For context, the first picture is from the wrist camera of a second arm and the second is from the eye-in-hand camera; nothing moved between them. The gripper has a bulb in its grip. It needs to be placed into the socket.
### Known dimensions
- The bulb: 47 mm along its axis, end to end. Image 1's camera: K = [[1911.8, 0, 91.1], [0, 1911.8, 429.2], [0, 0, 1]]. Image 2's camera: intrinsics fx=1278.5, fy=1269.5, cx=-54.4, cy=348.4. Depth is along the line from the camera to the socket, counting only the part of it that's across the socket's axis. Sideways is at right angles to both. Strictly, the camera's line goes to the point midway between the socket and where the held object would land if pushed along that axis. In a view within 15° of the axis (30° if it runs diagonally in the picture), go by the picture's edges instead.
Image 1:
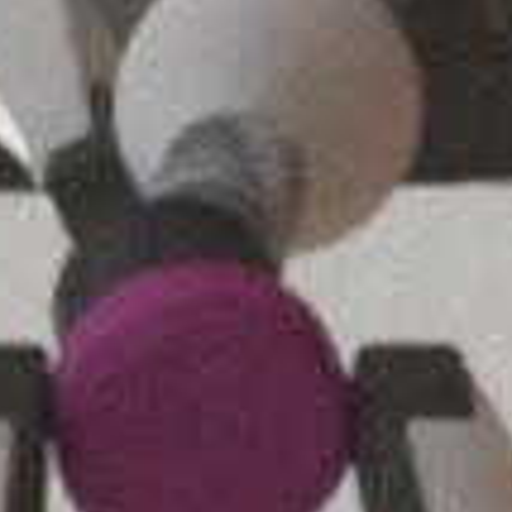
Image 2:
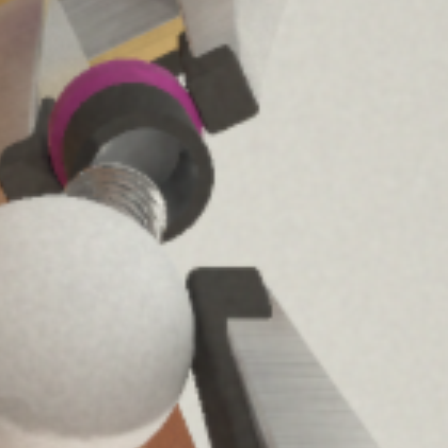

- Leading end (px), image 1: (207, 246)
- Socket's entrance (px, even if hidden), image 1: (167, 305)
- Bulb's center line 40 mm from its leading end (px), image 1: (280, 77)
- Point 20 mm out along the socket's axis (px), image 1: (139, 213)
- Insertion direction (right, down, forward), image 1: [0.09, 0.48, -0.87]
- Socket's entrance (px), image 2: (142, 181)
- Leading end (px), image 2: (114, 210)
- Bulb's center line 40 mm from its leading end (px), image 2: (30, 377)
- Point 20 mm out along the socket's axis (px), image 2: (164, 236)
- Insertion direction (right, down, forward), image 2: [0.00, -0.45, 0.89]
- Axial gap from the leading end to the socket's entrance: 9 mm
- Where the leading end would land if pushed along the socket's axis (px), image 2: (106, 188)
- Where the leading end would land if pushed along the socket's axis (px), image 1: (222, 288)
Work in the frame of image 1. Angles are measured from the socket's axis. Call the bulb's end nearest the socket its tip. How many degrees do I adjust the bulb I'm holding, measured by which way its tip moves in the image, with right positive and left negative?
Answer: 19°
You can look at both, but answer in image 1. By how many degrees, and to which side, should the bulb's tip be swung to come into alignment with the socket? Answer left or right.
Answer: 19 degrees, right
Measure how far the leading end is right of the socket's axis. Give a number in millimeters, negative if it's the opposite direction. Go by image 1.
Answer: +5
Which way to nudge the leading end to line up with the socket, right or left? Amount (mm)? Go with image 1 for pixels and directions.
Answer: Left, 5 mm
